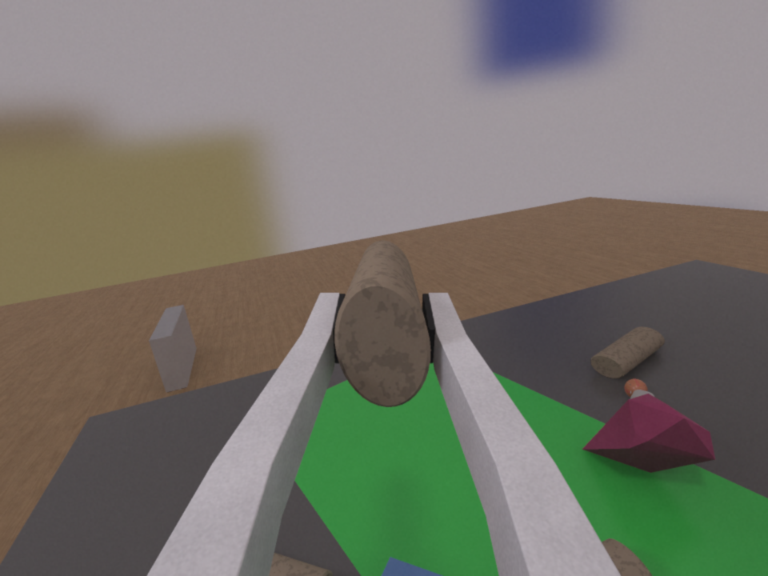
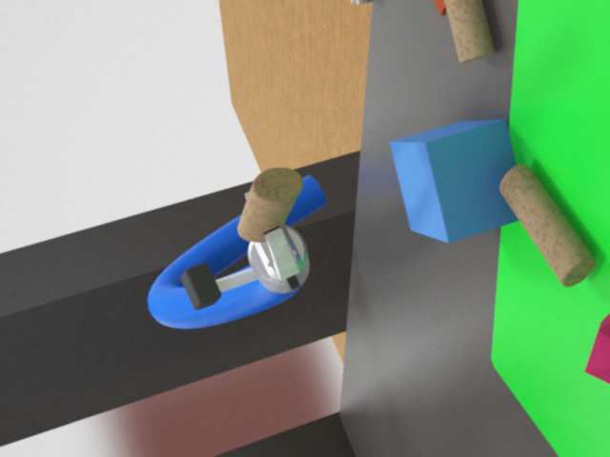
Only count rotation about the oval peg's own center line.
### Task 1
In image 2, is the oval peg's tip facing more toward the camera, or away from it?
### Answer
toward
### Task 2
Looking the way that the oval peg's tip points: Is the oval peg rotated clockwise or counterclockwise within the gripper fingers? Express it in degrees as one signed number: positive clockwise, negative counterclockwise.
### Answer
-10
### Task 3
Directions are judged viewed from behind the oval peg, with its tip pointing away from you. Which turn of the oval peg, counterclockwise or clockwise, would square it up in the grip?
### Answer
clockwise
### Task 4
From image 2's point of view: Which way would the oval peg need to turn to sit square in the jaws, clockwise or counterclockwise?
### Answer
counterclockwise
